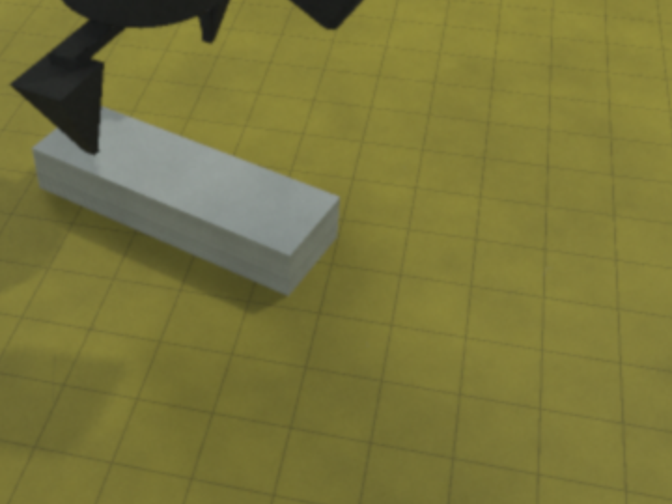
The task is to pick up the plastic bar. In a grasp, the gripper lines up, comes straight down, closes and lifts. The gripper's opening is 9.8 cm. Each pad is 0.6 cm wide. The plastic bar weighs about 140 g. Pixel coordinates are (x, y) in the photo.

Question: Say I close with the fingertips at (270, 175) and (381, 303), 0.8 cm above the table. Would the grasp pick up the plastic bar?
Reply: No.
